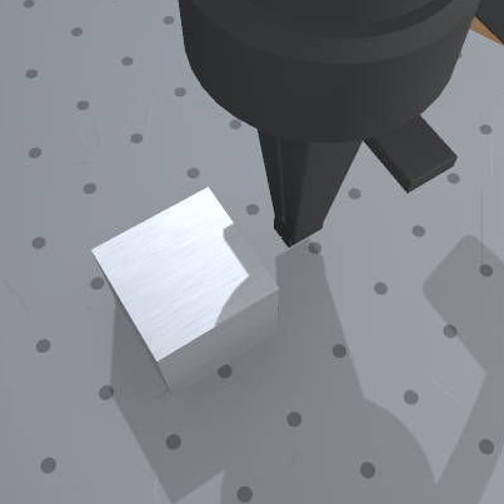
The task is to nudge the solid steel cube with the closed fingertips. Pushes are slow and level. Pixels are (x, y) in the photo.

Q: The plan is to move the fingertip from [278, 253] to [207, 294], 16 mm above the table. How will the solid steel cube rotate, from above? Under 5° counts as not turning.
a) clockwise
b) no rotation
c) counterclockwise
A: b
